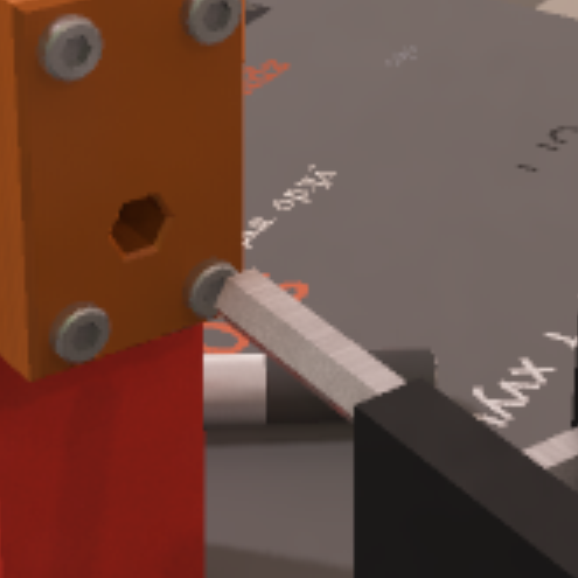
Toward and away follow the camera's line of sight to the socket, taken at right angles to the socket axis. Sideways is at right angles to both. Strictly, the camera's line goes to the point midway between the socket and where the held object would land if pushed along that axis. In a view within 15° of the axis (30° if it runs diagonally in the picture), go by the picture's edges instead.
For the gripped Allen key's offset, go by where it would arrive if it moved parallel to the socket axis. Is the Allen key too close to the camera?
No.

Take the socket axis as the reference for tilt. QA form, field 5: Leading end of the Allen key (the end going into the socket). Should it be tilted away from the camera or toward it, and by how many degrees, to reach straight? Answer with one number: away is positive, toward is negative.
-2°
